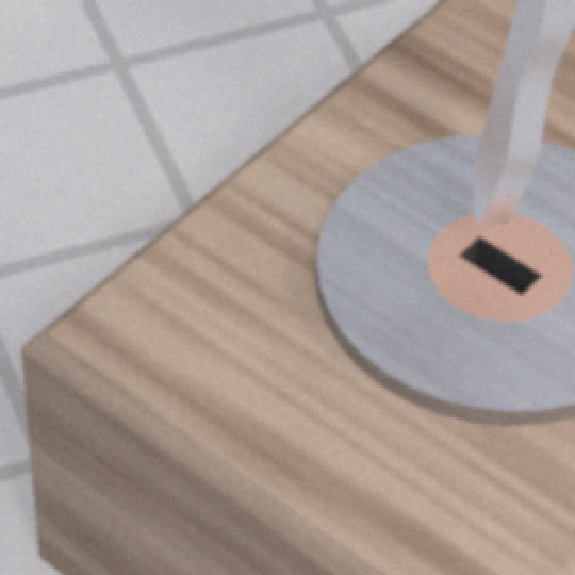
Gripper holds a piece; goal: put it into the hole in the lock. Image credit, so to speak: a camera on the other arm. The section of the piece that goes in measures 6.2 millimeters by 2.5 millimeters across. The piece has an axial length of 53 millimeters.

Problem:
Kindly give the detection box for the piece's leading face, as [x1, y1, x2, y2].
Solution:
[473, 207, 507, 225]
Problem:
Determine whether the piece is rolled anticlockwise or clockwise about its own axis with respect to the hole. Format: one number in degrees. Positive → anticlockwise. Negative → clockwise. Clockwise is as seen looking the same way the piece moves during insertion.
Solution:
-39.6
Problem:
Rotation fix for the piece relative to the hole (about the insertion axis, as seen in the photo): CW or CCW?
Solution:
CCW
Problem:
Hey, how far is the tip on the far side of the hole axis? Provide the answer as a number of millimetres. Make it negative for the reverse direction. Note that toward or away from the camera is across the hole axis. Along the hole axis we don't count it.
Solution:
-0.4
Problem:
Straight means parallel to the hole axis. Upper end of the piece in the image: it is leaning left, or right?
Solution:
right
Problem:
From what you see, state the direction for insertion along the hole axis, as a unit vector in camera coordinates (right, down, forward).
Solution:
[0.00, 0.54, 0.84]
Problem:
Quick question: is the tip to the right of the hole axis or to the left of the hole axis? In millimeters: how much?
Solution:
left, 1.6 mm
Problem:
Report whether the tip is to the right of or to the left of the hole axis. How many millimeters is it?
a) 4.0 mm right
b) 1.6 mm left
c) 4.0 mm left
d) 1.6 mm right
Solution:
b
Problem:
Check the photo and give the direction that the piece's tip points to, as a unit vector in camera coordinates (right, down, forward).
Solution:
[-0.08, 0.57, 0.81]
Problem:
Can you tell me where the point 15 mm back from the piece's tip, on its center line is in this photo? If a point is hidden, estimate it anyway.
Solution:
(531, 72)
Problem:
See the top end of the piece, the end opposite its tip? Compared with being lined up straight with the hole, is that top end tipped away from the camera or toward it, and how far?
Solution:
Away from the camera, 3.7 degrees.
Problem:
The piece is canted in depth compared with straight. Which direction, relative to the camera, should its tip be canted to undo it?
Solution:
Away from the camera
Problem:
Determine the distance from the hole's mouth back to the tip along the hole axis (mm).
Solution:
6.1 mm
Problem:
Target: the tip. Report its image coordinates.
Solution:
(490, 216)
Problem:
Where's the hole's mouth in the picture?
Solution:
(500, 266)
